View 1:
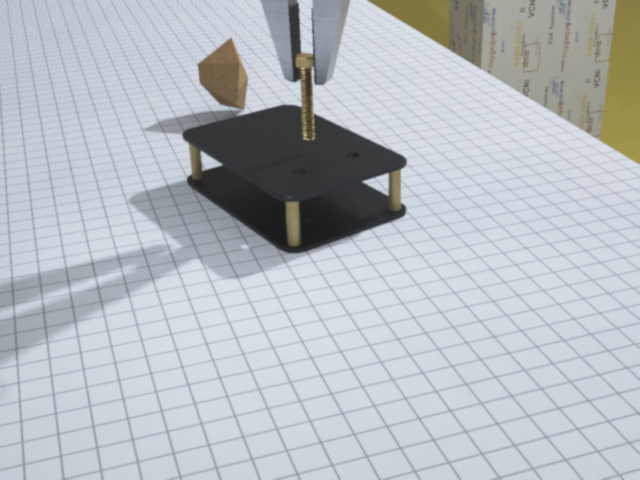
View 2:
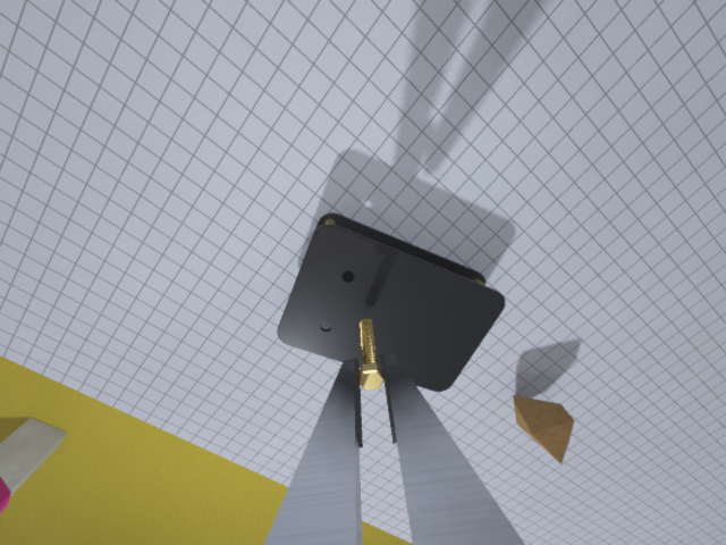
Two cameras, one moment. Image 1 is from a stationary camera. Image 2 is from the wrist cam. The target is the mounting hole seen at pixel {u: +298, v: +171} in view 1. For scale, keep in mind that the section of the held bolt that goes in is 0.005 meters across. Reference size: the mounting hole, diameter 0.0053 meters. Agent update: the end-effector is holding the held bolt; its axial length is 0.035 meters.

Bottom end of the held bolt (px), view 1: [308, 138]
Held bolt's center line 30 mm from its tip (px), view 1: [305, 67]
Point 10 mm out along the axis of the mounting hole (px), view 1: [297, 147]
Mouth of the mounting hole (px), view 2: [348, 276]
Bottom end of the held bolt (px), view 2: [365, 322]
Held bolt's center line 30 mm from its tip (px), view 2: [370, 371]
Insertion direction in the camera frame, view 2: [-0.04, -0.39, 0.92]
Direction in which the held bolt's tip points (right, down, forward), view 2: [-0.04, -0.39, 0.92]
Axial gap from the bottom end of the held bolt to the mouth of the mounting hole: 6 mm
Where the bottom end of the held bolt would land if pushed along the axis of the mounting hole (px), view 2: [365, 315]
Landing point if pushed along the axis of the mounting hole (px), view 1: [309, 151]
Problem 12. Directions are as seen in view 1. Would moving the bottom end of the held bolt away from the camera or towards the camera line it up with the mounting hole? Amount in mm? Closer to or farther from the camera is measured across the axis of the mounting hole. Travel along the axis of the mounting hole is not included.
Towards, 20 mm
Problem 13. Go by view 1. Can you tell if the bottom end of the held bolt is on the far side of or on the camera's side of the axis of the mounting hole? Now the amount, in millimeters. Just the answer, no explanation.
Far side, 20 mm
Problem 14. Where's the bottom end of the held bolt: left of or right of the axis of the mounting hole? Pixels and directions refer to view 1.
Right
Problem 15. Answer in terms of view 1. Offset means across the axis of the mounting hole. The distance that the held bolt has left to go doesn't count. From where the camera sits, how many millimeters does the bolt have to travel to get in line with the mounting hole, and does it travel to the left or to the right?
5 mm, to the left
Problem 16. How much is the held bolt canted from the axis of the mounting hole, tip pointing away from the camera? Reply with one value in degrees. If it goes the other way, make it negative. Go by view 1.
0
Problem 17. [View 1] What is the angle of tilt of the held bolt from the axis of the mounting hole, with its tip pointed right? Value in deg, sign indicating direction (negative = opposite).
0
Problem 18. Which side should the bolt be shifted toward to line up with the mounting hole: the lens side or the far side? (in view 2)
the lens side
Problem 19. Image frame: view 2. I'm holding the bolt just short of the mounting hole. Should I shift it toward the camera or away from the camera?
I should shift it toward the camera.
